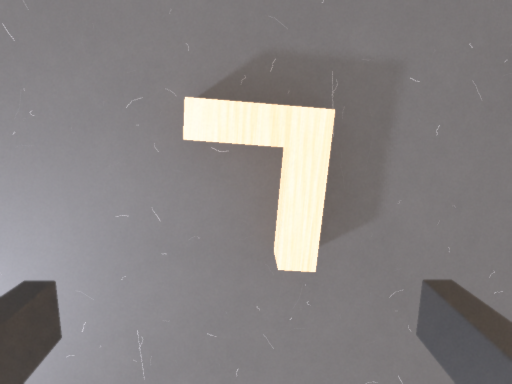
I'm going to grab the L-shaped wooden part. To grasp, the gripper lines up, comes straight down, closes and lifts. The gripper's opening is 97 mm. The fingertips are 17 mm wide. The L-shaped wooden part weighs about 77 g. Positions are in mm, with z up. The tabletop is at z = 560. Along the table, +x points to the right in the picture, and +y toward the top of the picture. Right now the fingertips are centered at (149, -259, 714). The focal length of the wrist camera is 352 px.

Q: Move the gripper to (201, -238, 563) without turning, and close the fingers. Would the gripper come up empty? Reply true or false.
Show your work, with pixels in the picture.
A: Open fingertips: (247, 162) and (389, 163)
Their height above the table: 3 mm
Way in: clear.
The fingers overlap it by 29 mm from their tips.
Width at the pads: 23 mm
Once gripped, the pads press on it head-on.
Weight: about 77 g
Center of mass: (277, 163), 16 mm horizontally from the middle of where it's gripped
The pads can hold that.
Answer: false

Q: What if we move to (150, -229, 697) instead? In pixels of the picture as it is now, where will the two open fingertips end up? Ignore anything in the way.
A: (78, 188) and (402, 190)

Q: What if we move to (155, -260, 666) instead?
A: (137, 248) and (375, 249)

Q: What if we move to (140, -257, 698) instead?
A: (54, 279) and (367, 279)

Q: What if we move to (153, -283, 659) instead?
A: (138, 293) and (361, 292)

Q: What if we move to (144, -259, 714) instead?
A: (38, 310) and (399, 308)

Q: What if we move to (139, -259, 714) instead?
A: (20, 310) and (383, 308)

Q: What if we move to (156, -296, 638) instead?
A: (159, 295) and (351, 294)
